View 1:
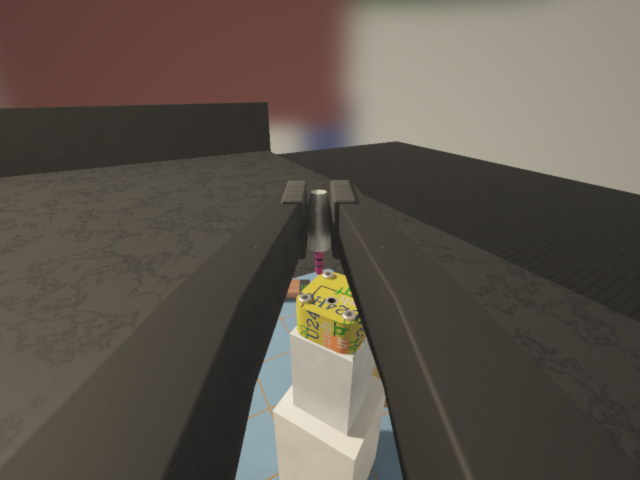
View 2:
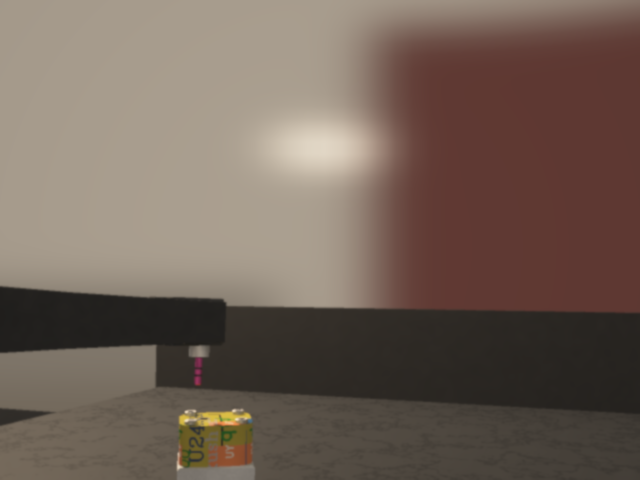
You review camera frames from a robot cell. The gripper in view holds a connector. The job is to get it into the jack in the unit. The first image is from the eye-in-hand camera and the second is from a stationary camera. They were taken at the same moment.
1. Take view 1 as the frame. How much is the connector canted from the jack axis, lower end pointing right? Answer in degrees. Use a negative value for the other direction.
0.9
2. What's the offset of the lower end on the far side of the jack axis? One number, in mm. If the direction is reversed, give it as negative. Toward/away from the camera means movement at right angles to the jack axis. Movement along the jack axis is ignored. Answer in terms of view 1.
0
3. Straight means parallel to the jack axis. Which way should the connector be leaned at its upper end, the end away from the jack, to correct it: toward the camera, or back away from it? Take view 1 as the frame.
Toward the camera
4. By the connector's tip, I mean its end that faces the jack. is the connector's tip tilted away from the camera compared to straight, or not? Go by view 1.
no
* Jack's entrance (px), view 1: [331, 300]
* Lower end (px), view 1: [319, 273]
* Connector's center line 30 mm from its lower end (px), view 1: [319, 213]
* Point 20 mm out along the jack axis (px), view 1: [332, 266]
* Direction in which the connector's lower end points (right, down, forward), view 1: [0.00, 0.90, 0.43]
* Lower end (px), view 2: [197, 384]
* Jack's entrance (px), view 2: [204, 418]
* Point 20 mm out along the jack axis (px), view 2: [204, 377]
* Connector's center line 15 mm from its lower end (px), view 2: [199, 354]
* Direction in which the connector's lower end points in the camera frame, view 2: [-0.03, 1.00, -0.09]
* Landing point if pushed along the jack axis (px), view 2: [197, 417]
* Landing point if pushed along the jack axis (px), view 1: [319, 300]
